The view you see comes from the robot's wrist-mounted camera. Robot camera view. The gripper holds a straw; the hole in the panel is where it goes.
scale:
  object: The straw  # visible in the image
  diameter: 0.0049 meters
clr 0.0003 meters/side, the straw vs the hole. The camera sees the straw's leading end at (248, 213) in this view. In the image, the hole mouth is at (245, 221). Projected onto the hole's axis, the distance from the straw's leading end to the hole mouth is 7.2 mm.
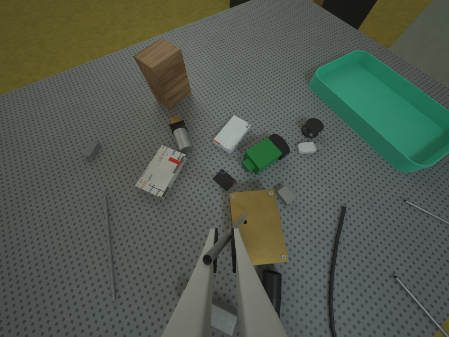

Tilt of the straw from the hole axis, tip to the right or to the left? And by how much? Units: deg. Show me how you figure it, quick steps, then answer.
Tip at (248, 213)
50 mm back along its center line: (241, 220)
If it were straight, that would be at (254, 208)
The difference has a component of 13.2 px to the left
At about 0.98 px/mm, that's 13.2 / 0.98 = 13.5 mm
Its back end leans asin(13.5 / 50) = 16° that way, so its tip points to the right
=> 16° right
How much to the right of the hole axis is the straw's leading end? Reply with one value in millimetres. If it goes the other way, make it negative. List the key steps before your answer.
Tip at (248, 213), hole at (245, 221)
Gap along the axis ≈ 7.2 mm
Pushed straight in, it lands at (247, 213)
Its miss has a component of 2.7 px to the right
Scale that way ≈ 0.74 px/mm
Offset = 2.7 / 0.74 = 3.6 mm
=> 3.6
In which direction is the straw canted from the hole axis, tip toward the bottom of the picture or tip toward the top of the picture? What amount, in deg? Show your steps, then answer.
Tip at (248, 213)
50 mm back along its center line: (241, 220)
If it were straight, that would be at (254, 208)
The difference has a component of 11.4 px toward the bottom of the picture
At about 1.02 px/mm, that's 11.4 / 1.02 = 11.2 mm
Its back end leans asin(11.2 / 50) = 13° that way, so its tip points toward the top of the picture
=> 13° up
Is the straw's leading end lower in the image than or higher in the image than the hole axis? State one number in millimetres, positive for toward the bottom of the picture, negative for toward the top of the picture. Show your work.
Tip at (248, 213), hole at (245, 221)
Gap along the axis ≈ 7.2 mm
Pushed straight in, it lands at (247, 213)
Its miss has a component of 8.4 px toward the top of the picture
Scale that way ≈ 0.78 px/mm
Offset = 8.4 / 0.78 = 10.8 mm
=> -10.8
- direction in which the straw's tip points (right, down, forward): [0.27, 0.13, 0.95]
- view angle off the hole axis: 7°
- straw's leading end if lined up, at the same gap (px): (245, 221)
